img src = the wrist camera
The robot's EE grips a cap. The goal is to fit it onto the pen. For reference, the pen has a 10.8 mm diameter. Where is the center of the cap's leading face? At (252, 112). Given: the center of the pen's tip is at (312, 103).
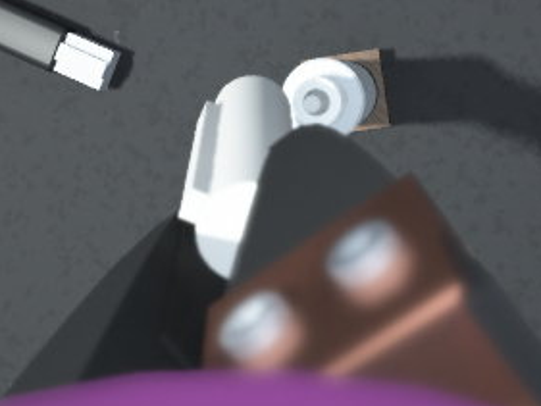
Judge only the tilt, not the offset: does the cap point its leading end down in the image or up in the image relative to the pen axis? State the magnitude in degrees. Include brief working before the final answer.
Leading end at (252, 112)
30 mm back along its center line: (251, 169)
If it were straight, that would be at (219, 120)
The difference has a component of 48.5 px down in the image
At about 6.4 px/mm, that's 48.5 / 6.4 = 7.6 mm
Its back end leans asin(7.6 / 30) = 15° that way, so its leading end points up in the image
Answer: 15° up
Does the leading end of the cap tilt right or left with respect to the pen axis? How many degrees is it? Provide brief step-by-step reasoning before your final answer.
Leading end at (252, 112)
30 mm back along its center line: (251, 169)
If it were straight, that would be at (219, 120)
The difference has a component of 30.8 px right
At about 6.3 px/mm, that's 30.8 / 6.3 = 4.9 mm
Its back end leans asin(4.9 / 30) = 9° that way, so its leading end points left
Answer: 9° left
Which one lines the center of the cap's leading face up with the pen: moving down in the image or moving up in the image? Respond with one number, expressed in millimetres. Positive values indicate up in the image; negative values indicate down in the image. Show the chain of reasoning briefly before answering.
Leading end at (252, 112), pen at (312, 103)
Gap along the axis ≈ 3.8 mm
Pushed straight on, it lands at (256, 111)
Its miss has a component of 8.0 px down in the image
Scale that way ≈ 5.27 px/mm
Offset = 8.0 / 5.27 = 1.5 mm
Answer: +1.5
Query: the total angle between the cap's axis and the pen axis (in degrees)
17
